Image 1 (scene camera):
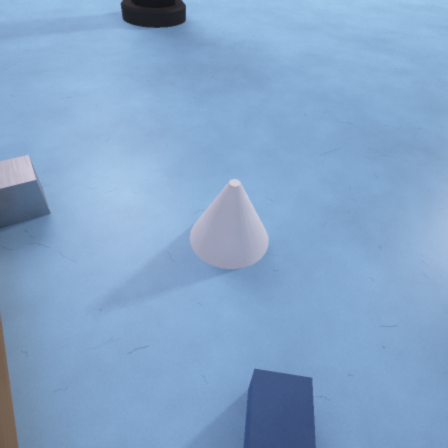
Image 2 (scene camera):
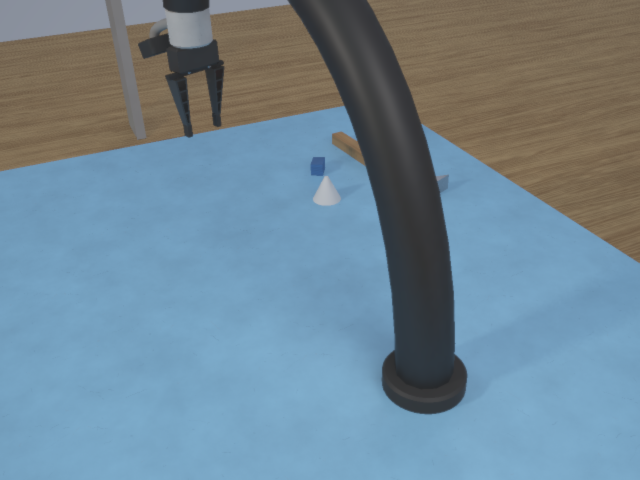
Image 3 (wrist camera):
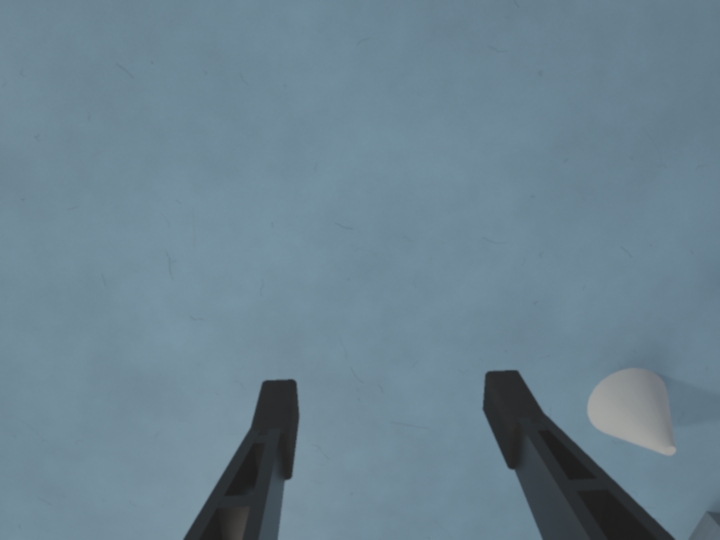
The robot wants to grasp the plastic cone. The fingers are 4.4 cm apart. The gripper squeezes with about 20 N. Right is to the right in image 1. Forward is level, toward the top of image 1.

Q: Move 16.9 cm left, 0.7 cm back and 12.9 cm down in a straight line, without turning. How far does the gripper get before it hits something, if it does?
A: About 18.6 cm
